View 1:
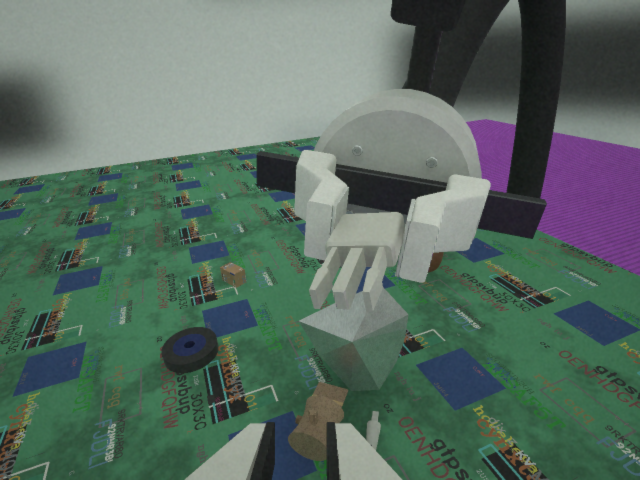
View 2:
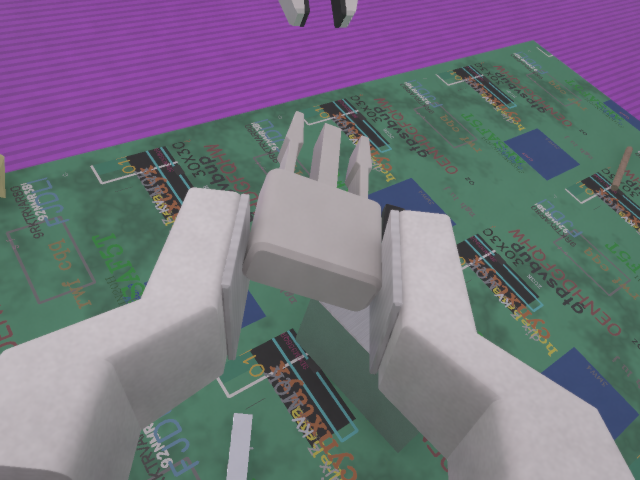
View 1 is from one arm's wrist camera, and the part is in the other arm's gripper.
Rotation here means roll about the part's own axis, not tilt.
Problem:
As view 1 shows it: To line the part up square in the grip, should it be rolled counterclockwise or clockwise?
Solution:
clockwise
